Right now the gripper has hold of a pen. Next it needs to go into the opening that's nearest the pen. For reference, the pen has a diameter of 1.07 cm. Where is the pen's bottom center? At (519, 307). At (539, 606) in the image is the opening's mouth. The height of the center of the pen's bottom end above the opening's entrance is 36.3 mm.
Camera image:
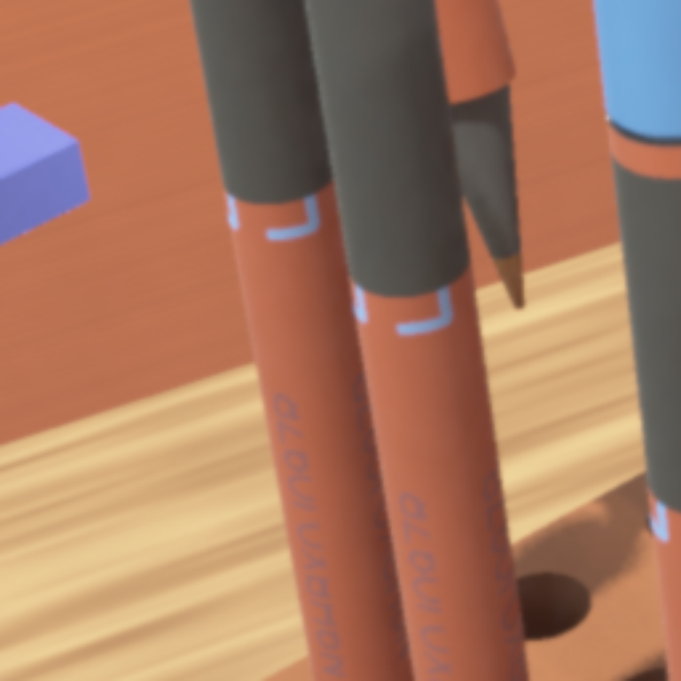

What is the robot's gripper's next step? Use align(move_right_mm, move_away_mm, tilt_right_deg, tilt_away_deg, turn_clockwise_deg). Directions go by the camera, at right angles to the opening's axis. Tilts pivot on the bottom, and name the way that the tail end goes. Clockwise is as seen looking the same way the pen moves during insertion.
align(-2.1, -2.0, 6, -13, 0)
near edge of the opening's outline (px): (543, 640)
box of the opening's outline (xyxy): [486, 572, 592, 640]
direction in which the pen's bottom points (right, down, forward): [0.21, 0.93, 0.29]
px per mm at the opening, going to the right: 9.6
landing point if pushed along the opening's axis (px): (557, 591)
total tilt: 15 deg
